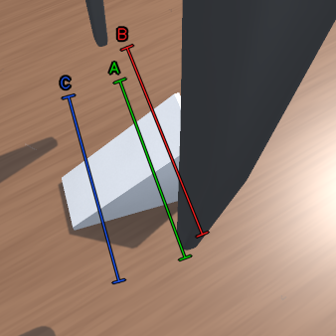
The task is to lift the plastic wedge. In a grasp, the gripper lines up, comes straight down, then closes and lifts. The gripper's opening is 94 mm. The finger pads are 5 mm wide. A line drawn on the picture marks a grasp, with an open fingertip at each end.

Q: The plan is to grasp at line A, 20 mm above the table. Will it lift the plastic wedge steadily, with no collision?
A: Yes.
